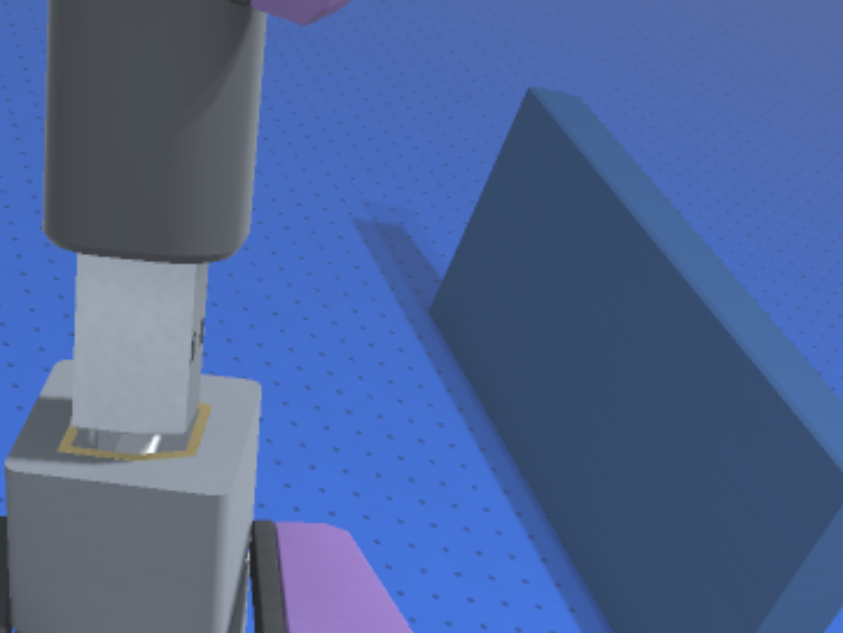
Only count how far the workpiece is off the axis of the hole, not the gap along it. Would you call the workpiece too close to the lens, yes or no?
Yes

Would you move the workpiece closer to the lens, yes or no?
No

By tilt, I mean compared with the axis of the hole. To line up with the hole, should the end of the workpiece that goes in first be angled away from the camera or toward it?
away

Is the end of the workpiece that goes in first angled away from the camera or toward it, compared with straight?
toward

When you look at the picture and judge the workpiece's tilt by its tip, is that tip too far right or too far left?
The tip is too far left.

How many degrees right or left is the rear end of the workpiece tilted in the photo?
1.9° right.
